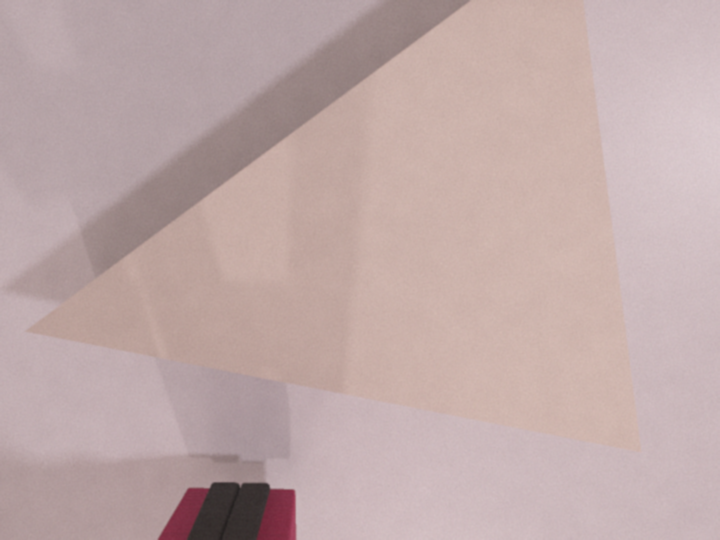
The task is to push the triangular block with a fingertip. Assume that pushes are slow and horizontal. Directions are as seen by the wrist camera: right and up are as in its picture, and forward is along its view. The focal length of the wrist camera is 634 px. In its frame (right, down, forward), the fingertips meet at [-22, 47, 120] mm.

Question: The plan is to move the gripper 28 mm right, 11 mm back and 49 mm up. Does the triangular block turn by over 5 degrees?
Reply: No

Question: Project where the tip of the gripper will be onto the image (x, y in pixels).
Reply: [390, 257]

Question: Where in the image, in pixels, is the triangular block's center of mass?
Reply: [403, 237]

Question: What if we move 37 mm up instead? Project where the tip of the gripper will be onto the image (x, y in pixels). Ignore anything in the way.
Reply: [242, 322]
